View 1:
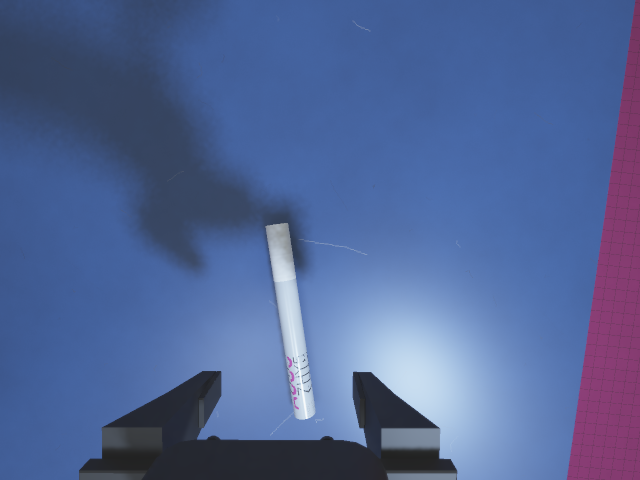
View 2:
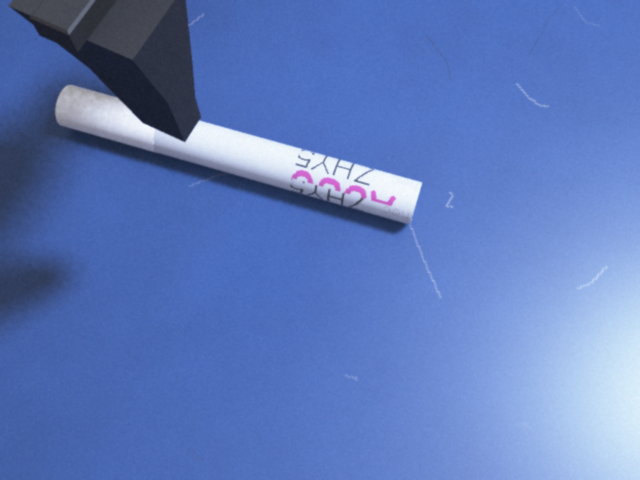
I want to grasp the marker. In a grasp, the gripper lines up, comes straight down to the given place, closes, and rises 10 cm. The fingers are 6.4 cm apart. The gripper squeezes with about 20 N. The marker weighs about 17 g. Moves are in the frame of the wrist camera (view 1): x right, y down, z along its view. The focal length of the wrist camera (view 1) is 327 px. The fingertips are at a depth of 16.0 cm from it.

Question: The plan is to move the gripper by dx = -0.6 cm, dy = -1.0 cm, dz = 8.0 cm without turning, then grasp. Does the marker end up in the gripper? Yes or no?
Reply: Yes

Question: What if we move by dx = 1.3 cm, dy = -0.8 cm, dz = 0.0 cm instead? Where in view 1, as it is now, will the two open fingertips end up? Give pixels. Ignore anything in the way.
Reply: [247, 367] and [378, 368]

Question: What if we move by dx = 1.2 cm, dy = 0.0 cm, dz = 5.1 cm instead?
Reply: [263, 348] and [362, 349]

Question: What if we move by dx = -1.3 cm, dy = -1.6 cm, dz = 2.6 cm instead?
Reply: [211, 334] and [324, 335]
